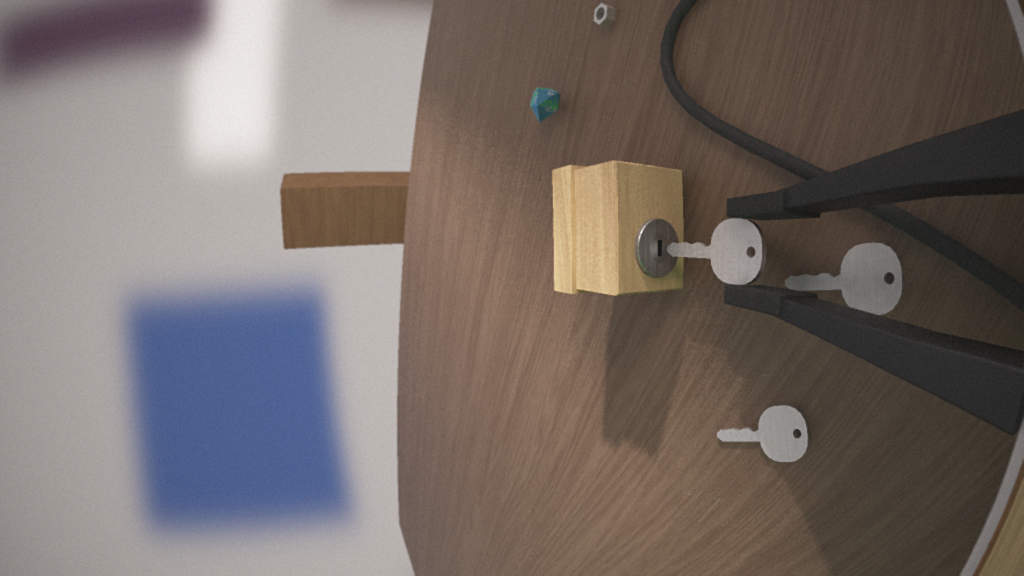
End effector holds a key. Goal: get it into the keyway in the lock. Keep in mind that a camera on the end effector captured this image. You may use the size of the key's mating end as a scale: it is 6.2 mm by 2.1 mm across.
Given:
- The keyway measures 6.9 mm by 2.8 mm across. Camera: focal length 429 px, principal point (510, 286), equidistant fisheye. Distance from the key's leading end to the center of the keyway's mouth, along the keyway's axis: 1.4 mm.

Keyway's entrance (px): (659, 248)
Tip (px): (668, 248)
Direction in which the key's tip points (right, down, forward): [-0.42, -0.09, 0.90]
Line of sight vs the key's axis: 46 degrees
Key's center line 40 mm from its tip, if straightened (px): (744, 251)
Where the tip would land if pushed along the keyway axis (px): (666, 248)
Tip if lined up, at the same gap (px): (662, 248)
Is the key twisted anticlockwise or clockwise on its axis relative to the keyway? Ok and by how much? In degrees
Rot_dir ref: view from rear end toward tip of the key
Clockwise, 2 degrees
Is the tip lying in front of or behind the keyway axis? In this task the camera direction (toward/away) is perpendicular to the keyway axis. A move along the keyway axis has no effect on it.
Behind
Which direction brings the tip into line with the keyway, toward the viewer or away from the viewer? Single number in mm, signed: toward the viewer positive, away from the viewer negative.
+4
